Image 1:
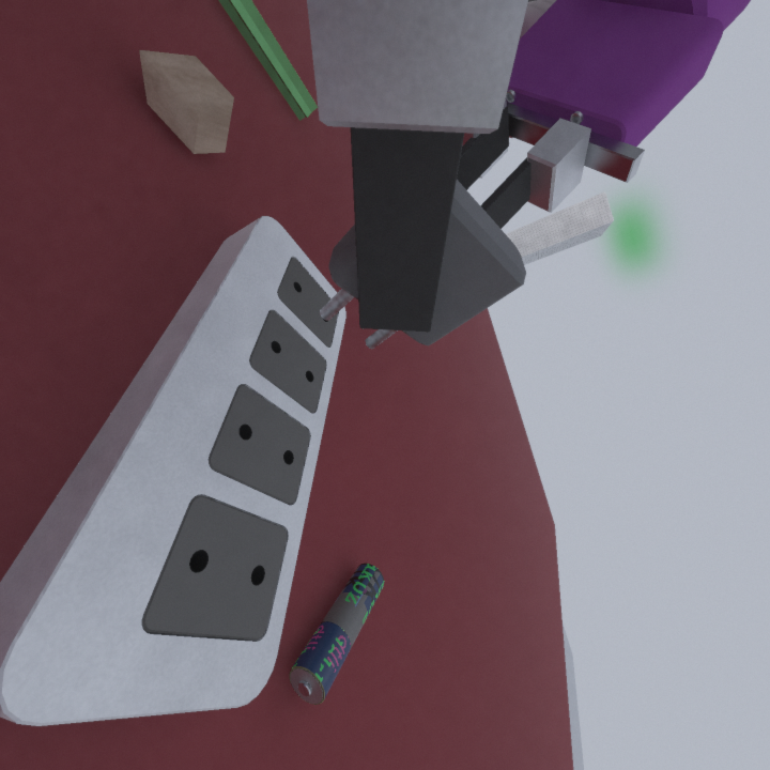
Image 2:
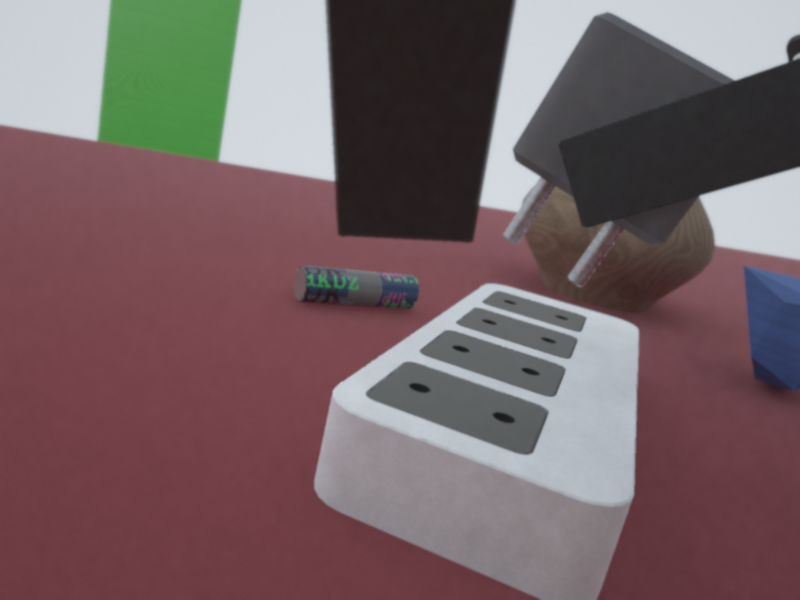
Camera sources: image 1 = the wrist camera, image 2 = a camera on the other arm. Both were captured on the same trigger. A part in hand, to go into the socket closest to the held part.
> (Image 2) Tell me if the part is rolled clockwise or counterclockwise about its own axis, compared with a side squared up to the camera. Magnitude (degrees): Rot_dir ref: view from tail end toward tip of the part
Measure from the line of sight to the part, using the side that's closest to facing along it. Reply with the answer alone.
2.8° clockwise
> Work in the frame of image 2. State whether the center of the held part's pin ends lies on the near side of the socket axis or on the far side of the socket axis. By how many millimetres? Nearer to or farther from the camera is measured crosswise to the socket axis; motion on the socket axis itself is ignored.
0.9 mm to the near side
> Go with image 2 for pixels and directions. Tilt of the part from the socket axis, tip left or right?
Left
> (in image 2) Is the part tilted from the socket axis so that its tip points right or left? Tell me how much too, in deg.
18.0° left
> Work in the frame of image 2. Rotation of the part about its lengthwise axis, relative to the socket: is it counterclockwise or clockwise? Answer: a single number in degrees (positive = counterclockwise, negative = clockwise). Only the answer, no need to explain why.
0.0
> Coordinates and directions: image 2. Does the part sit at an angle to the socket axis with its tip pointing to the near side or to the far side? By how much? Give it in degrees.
3.1° to the far side
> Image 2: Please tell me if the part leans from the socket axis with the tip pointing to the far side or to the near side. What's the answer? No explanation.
Far side
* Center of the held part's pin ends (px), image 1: [347, 330]
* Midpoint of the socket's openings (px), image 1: [293, 362]
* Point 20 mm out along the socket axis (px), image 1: [335, 347]
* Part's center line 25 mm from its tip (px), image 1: [398, 287]
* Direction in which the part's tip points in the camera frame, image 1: [-0.67, 0.44, 0.60]
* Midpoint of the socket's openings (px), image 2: [495, 360]
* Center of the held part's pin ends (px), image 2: [541, 261]
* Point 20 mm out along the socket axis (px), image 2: [514, 287]
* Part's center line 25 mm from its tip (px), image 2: [601, 173]
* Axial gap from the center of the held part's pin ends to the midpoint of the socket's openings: 28.4 mm
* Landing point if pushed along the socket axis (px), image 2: [512, 366]
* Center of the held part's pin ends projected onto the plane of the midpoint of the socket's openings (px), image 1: [285, 354]
